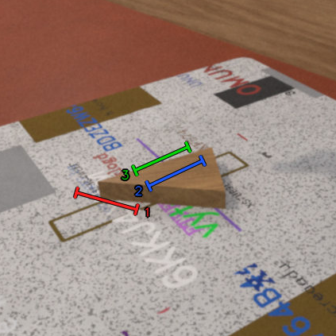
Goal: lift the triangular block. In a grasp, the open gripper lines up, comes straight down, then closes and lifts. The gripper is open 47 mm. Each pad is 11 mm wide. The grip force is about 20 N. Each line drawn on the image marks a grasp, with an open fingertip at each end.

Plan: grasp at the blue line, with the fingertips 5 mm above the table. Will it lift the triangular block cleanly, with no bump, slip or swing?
No
